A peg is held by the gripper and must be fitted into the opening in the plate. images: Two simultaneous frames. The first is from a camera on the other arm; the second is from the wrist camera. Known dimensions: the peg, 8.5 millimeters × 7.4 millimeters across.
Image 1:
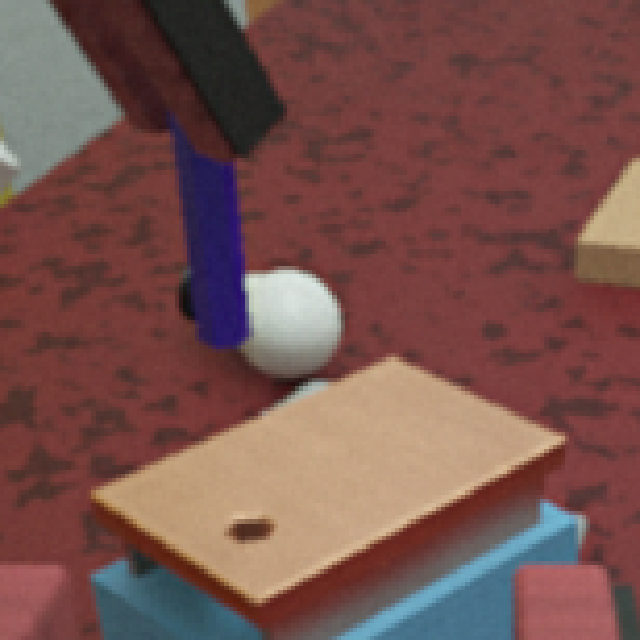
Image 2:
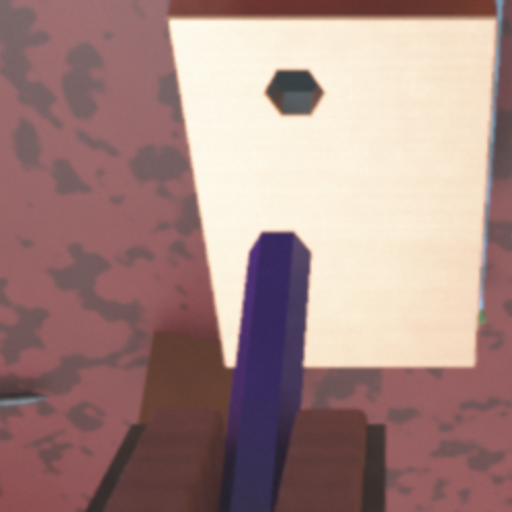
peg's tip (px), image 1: (225, 336)
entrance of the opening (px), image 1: (250, 528)
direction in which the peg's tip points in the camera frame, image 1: [0.01, 0.79, 0.61]
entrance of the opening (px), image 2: (294, 93)
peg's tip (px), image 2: (280, 252)
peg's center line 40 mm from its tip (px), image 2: (257, 492)
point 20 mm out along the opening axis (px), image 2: (286, 178)
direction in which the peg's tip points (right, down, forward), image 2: [0.00, -0.79, 0.61]
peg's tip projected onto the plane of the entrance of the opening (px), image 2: (294, 92)
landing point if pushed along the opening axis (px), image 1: (249, 529)
